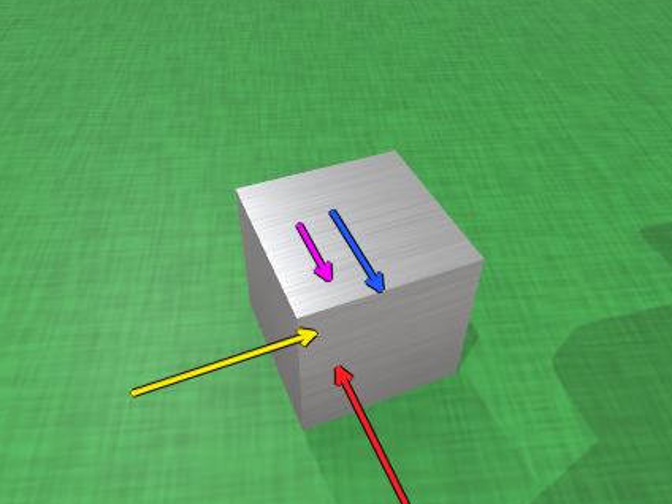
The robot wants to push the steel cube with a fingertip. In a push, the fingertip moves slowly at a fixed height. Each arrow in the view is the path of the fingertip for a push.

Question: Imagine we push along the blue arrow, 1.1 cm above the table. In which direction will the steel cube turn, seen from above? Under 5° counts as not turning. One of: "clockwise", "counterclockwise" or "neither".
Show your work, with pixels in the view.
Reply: The push goes from [332, 212] to [380, 288].
In the view, it goes mostly down.
The center of mass is at [350, 285]. Projected to the push's height, it's at [349, 314].
The push's line passes right of the center of mass.
Pushing down, right of the center of mass, turns it clockwise.
Answer: clockwise
